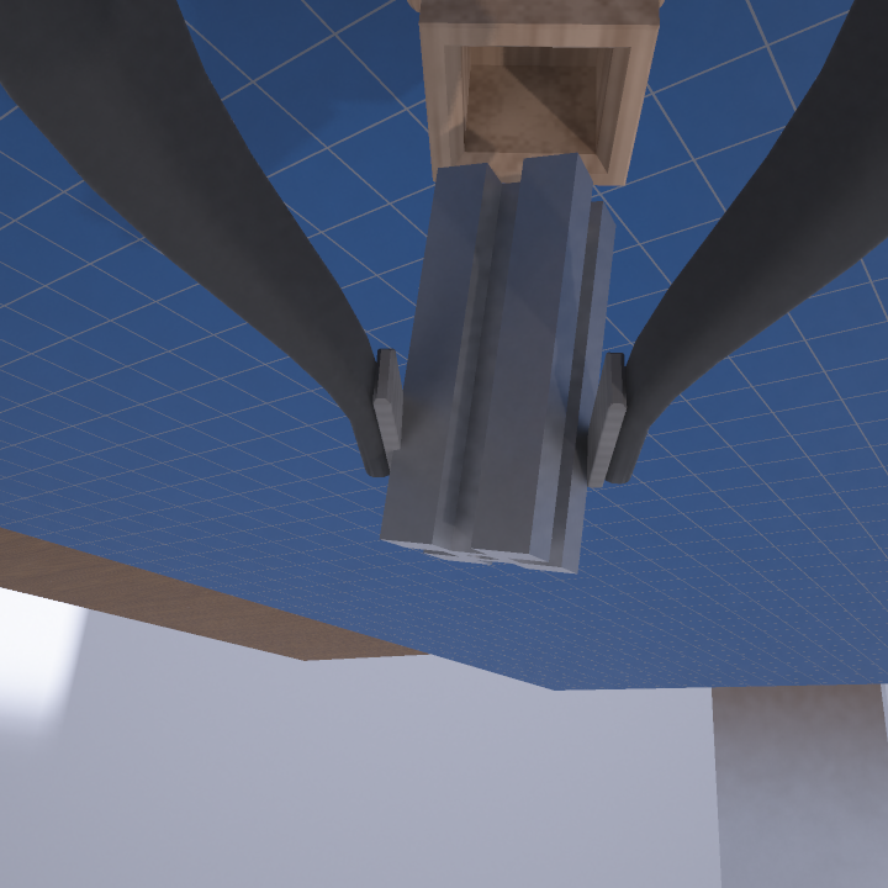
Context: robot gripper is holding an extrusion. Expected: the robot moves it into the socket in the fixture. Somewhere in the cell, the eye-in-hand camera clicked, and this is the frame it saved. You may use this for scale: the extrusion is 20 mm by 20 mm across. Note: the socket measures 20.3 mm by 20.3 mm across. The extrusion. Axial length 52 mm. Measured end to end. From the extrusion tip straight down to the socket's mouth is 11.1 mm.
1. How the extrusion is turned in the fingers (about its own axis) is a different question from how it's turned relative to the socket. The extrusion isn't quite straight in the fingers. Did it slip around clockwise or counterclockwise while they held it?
It slipped around counterclockwise, 22 degrees.

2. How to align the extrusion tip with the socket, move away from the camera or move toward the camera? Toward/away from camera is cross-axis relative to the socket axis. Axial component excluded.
toward

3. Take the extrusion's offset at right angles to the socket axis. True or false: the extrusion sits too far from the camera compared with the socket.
True

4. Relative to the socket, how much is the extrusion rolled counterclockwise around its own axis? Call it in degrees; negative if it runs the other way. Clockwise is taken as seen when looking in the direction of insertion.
21

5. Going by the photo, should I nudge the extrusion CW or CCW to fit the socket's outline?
Nudge it 21° CW.

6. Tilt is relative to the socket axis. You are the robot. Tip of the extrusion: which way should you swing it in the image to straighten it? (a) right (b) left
b

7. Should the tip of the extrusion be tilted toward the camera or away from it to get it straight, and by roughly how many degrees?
Away from the camera, 10°

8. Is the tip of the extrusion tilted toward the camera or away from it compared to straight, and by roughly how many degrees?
Toward the camera, 10°

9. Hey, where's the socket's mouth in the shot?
(532, 114)

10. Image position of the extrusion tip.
(530, 197)

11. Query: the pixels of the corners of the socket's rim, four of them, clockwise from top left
(459, 57), (613, 59), (596, 164), (463, 162)

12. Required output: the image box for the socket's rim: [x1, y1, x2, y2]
[459, 57, 613, 164]

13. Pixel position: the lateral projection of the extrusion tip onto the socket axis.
(530, 176)

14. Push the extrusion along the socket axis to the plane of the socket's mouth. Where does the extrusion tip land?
(532, 136)
